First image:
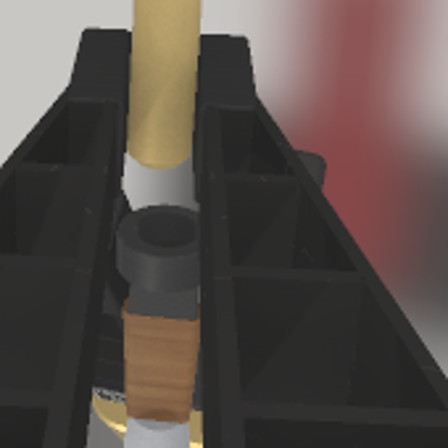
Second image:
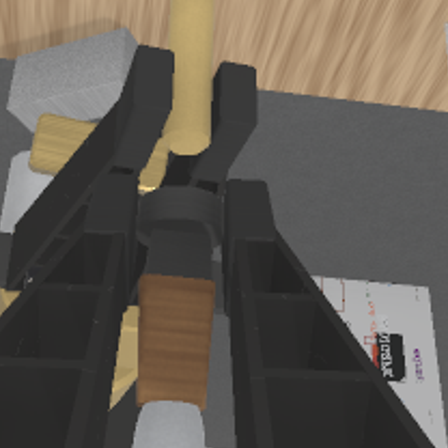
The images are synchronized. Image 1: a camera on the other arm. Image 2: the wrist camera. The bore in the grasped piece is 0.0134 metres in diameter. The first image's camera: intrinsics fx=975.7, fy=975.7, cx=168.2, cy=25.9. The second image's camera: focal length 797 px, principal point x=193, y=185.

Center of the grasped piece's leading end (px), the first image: x=167, y=229
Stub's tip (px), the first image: x=158, y=159
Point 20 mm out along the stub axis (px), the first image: x=153, y=251
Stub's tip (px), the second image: x=185, y=148
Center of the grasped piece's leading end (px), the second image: x=181, y=204
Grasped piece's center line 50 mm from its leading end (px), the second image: x=170, y=421
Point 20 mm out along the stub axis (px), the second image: x=182, y=220
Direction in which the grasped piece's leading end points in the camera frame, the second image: [0.04, -0.89, 0.46]
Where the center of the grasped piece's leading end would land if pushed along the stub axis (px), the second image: x=184, y=131
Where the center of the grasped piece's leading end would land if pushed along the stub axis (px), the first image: x=172, y=141

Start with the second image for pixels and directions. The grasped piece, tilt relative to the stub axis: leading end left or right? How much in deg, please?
0 degrees

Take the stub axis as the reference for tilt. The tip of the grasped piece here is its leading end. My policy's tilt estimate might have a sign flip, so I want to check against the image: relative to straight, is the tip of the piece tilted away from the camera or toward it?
The tip is tilted away from the camera.

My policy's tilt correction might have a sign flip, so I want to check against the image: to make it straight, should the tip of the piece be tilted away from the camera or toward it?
The tip should be tilted toward the camera.

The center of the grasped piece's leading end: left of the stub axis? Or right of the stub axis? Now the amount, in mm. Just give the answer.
Left, 0.5 mm

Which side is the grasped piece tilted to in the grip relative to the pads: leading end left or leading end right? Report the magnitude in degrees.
0 degrees

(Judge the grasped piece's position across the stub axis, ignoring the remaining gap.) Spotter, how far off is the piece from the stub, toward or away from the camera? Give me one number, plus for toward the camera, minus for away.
+9.1 mm
